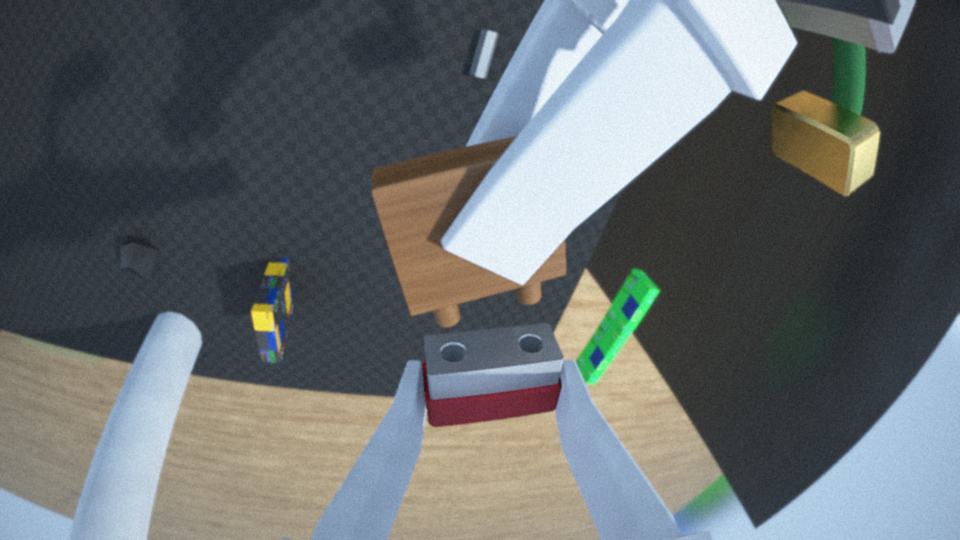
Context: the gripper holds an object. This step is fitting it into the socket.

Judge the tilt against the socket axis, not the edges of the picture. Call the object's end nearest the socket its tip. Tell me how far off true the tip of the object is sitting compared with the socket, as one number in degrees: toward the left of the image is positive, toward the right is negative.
-9°
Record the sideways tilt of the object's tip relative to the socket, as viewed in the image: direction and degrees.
Right, 9°
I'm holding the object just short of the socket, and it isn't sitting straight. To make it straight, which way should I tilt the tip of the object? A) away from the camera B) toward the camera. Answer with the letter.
B
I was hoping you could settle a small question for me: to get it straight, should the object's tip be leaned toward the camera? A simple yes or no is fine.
Yes
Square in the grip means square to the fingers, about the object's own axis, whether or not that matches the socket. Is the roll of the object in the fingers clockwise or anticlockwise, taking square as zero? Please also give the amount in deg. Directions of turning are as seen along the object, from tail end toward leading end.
Clockwise, 1°
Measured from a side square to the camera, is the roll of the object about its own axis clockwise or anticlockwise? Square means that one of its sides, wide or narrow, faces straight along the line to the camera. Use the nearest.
Anticlockwise
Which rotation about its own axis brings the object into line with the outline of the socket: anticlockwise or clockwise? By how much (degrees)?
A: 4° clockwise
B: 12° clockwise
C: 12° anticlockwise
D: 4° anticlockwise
A
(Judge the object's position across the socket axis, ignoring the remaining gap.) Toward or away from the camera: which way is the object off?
Away from the camera
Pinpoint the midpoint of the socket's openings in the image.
(492, 347)
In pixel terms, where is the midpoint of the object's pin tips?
(489, 309)
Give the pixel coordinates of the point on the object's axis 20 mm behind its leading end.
(478, 246)
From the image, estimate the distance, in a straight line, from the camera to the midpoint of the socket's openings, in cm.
11.5 cm
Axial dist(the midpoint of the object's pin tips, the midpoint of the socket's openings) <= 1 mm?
No
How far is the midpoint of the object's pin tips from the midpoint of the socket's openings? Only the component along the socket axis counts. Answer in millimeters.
12 mm
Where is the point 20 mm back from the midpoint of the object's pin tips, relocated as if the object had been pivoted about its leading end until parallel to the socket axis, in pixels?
(492, 244)
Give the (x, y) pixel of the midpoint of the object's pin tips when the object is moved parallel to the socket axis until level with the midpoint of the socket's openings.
(487, 342)
